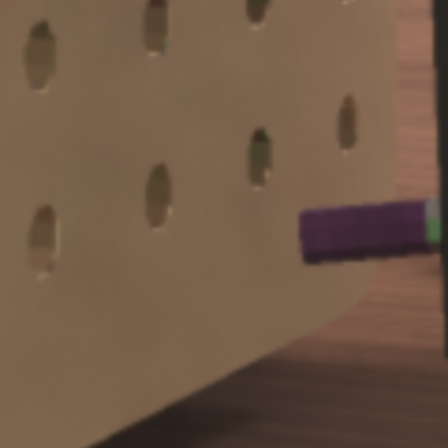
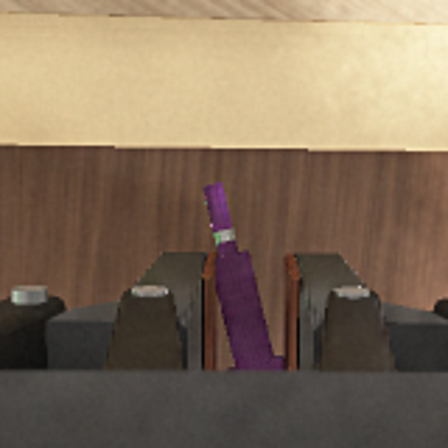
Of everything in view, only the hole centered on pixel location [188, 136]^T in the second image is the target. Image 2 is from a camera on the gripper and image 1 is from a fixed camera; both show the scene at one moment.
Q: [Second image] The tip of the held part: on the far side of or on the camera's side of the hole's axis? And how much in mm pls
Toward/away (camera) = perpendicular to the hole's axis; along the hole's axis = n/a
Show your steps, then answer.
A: The second image: tip at [212, 184], hole at [188, 136]
The first image: tip at [303, 237], hole at [158, 197]
Let g be the gap along the axis, d the offset away from the second image's camera, and s the offset to the right in the second image
s ≈ 4.1 mm
In the second image it looks 8.2 mm out along the axis: 1.0 g - 0.03 d = 8.2
In the first image it looks 2.0 mm across the axis (down is positive): 0.98 d - 0.2 s = 2.0
Solving: g = 8.3 mm, d = 2.9 mm
So: Far side, 2.9 mm
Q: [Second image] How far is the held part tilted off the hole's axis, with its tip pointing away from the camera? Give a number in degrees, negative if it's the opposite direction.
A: 6
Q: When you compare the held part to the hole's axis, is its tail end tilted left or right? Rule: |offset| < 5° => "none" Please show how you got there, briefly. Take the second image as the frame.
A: Tip at [212, 184]
30 mm back along its center line: [251, 348]
If it were straight, that would be at [211, 350]
The difference has a component of 39.5 px right
At about 5.54 px/mm, that's 39.5 / 5.54 = 7.1 mm
Its tail end leans asin(7.1 / 30) = 14° that way, so its tip points left
So: Right
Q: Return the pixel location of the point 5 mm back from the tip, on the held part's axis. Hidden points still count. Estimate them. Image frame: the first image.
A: [379, 230]
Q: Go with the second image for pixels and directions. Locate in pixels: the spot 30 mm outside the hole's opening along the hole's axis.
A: [188, 308]
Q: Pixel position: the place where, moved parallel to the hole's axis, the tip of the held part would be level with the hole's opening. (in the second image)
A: [212, 136]
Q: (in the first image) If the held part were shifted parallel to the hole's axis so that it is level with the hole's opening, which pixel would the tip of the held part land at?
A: [185, 229]
